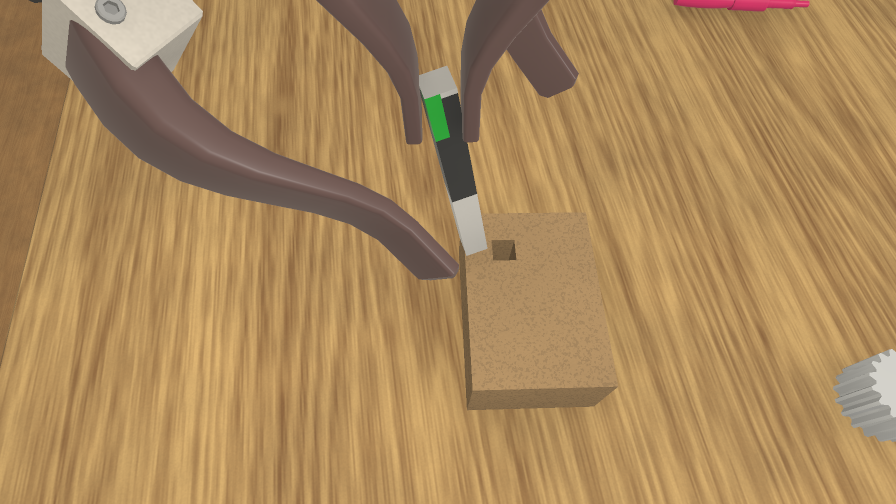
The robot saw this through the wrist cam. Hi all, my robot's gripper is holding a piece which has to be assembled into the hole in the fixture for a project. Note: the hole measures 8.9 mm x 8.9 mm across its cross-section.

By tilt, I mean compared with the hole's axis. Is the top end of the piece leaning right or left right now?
Left

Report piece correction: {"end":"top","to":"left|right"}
{"end":"top","to":"right"}

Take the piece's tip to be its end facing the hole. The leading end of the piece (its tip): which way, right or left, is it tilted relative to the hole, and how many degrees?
Right, 10.4°

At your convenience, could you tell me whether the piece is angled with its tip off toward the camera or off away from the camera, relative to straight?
Away

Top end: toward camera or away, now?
toward

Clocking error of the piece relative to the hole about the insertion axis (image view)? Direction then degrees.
CCW 15.1 deg

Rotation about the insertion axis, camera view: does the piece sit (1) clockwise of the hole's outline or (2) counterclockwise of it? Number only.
2

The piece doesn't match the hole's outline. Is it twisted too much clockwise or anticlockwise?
anticlockwise

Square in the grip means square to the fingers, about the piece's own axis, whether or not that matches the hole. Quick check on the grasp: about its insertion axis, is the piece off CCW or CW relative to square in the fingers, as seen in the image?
CCW

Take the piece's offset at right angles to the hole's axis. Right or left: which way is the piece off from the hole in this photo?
It's off to the left.

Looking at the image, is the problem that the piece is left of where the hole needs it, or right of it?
It's left of it.
